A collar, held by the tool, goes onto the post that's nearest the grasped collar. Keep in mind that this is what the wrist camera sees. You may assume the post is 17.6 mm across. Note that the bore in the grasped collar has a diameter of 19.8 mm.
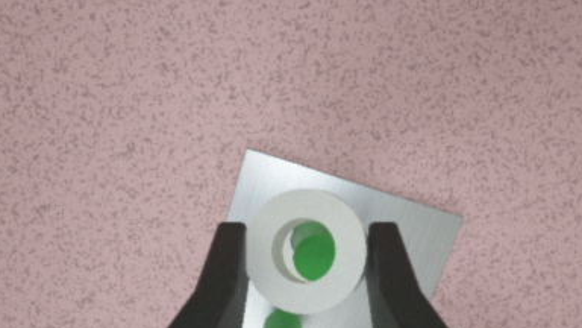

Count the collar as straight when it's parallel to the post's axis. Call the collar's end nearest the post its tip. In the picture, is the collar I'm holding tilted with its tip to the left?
No
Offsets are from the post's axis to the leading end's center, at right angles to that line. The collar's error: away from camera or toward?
Toward the camera.
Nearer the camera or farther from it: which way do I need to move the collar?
Farther from it.
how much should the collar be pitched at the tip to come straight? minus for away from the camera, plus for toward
+19°
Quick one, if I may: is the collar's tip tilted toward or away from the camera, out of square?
Away
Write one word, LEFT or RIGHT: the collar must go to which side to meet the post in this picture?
RIGHT
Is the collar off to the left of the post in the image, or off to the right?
It's off to the left.
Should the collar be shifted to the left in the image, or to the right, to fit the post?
It should be shifted to the right.
